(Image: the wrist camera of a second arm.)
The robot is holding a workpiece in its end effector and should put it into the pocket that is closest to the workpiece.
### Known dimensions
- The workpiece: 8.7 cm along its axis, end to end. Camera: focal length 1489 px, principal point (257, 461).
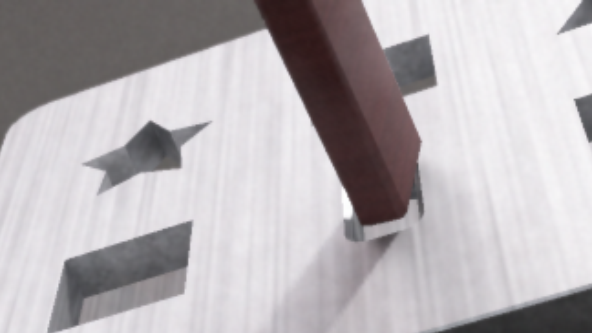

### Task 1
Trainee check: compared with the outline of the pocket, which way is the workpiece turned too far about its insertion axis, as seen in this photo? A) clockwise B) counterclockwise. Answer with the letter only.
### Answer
A

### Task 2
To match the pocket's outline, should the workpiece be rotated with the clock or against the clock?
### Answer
against

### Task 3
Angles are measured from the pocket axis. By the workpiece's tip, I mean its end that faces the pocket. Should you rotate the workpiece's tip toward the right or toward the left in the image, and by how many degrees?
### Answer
Toward the left, 4.8°

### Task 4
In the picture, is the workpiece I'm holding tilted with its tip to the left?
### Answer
No

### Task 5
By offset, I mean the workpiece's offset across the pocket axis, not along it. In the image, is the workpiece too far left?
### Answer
No

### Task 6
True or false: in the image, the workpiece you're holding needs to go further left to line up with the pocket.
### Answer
True

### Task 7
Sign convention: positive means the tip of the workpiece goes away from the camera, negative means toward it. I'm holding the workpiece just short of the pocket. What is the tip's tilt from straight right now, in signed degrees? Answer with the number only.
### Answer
5.5

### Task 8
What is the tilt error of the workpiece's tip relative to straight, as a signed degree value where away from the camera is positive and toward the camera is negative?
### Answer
+5.5°

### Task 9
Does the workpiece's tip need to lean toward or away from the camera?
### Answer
It needs to lean toward the camera.
